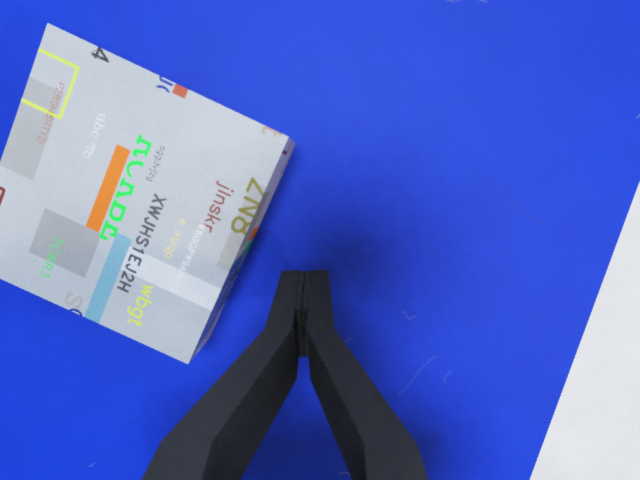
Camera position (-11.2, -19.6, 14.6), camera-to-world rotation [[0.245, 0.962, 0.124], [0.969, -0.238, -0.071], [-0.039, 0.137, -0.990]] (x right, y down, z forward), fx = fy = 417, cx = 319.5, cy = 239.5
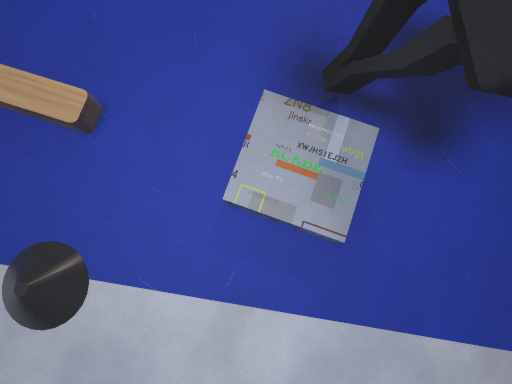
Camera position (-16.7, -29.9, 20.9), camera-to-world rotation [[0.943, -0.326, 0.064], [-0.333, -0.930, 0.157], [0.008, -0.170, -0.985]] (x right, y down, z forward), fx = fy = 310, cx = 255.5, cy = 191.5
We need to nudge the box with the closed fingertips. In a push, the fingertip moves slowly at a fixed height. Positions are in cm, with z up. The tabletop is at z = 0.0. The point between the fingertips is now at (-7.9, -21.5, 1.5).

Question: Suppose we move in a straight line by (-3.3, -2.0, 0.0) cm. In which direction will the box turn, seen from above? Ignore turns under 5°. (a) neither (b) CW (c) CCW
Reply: c
